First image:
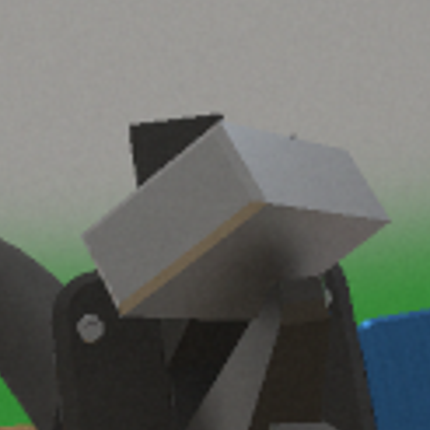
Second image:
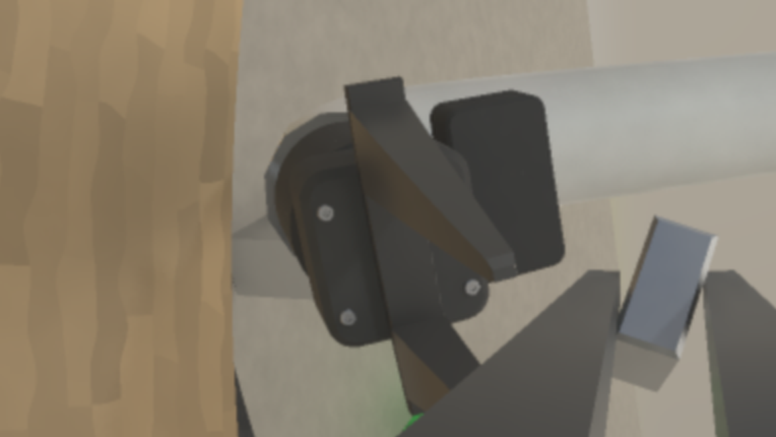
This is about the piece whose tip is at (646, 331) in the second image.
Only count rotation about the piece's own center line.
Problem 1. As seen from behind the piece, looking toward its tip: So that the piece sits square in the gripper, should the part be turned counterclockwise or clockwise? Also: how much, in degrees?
17 degrees counterclockwise

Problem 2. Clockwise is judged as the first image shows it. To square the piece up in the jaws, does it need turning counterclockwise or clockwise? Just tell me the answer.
clockwise

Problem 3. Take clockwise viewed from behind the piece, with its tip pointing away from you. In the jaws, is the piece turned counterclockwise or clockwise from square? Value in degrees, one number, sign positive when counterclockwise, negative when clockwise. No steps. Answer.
-17
